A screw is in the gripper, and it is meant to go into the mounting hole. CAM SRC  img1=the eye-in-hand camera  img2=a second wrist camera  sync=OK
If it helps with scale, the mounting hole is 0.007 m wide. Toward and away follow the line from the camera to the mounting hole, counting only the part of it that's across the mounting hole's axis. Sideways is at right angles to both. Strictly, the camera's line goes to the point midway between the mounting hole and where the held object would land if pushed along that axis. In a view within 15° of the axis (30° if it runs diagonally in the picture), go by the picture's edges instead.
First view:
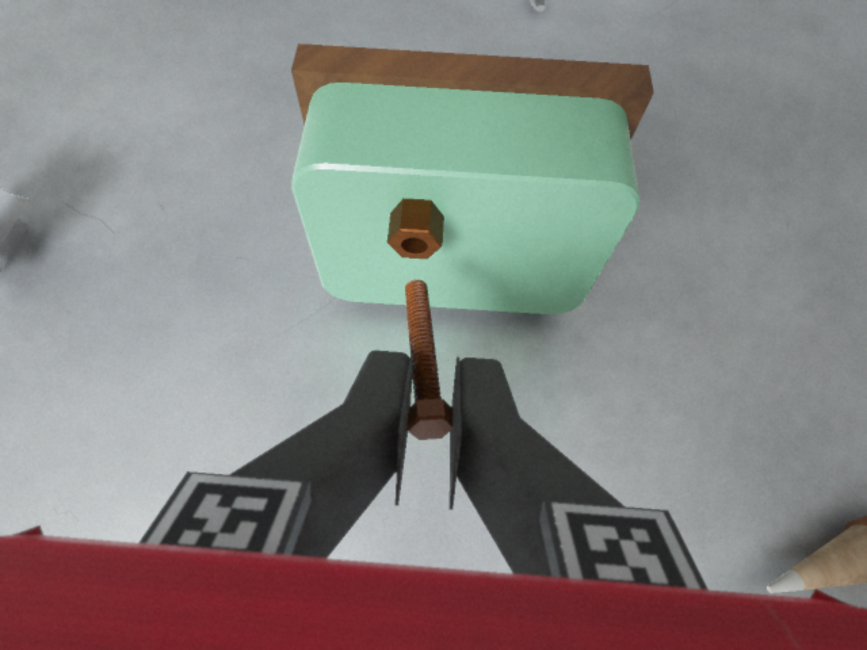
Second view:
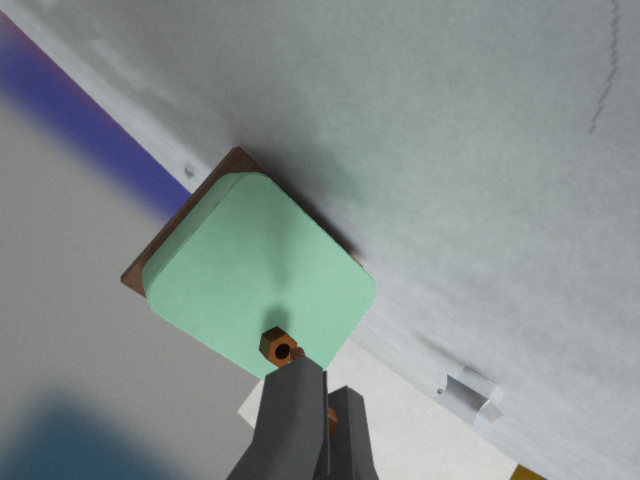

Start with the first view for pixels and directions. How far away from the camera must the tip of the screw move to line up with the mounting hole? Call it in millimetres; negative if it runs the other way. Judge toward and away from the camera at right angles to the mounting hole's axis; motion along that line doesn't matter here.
-3.5
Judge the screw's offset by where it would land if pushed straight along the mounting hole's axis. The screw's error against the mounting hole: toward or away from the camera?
Away
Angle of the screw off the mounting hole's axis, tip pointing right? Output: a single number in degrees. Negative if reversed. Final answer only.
-8
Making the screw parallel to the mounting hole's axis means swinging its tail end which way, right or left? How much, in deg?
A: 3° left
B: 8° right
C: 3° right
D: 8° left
D
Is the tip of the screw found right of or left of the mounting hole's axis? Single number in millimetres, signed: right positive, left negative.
+1.3
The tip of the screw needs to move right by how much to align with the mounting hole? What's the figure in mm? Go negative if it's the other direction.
-1.3
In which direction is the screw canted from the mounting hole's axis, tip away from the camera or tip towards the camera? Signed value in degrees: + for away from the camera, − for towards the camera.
+14
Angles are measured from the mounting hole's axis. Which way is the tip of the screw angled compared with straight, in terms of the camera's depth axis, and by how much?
Away from the camera, 14°
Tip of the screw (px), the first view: (416, 287)
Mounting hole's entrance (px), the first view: (414, 245)
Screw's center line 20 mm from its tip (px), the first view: (422, 348)
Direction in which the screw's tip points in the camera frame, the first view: [-0.09, -0.76, 0.64]
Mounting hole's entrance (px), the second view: (282, 351)
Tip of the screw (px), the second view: (296, 352)
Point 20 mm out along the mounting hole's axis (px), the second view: (304, 373)
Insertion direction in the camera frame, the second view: [-0.46, -0.15, 0.87]
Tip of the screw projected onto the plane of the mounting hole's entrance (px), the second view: (286, 342)
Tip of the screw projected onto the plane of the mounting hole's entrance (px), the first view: (418, 254)
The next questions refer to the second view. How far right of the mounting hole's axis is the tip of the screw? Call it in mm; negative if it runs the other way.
+3.4
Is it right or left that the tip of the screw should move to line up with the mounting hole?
Left
